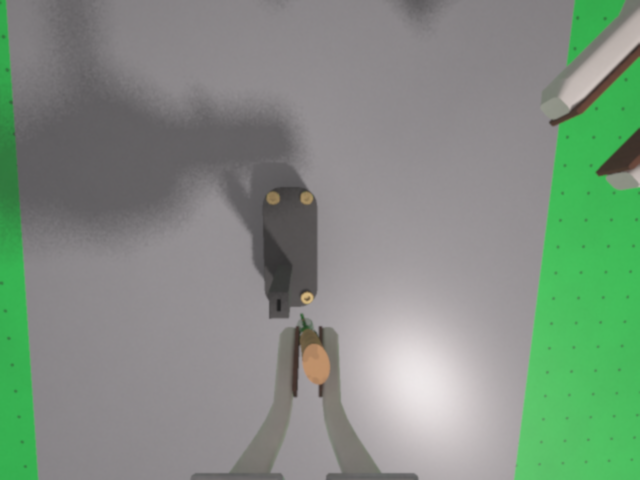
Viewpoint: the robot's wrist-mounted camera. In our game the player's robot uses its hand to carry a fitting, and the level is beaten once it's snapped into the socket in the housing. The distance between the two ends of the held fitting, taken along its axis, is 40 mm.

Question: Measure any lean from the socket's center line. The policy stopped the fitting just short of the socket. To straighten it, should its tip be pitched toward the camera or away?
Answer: Its tip should be pitched toward the camera.
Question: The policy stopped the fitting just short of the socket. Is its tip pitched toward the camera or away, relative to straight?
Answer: Its tip is pitched away from the camera.
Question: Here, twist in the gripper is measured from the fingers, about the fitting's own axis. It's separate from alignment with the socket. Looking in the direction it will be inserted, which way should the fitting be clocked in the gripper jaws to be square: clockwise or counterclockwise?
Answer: Clockwise
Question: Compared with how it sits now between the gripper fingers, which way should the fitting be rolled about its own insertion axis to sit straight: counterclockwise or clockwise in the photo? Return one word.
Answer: clockwise
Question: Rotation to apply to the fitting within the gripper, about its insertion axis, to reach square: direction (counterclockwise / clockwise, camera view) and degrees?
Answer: clockwise, 13°
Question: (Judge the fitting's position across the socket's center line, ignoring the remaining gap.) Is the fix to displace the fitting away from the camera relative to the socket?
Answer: Yes
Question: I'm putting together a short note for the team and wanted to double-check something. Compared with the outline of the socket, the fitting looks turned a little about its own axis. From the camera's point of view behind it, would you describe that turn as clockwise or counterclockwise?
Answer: Counterclockwise
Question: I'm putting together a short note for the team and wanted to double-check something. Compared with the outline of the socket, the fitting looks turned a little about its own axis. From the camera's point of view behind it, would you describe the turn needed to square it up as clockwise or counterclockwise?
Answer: Clockwise
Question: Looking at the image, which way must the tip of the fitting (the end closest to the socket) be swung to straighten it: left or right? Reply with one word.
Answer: right
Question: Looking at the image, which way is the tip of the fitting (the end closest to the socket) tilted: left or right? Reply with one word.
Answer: left
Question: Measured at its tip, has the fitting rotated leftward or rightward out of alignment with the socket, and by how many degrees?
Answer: Leftward, 3°
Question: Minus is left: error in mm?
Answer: 8.6 mm
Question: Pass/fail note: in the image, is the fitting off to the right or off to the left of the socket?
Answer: Off to the right
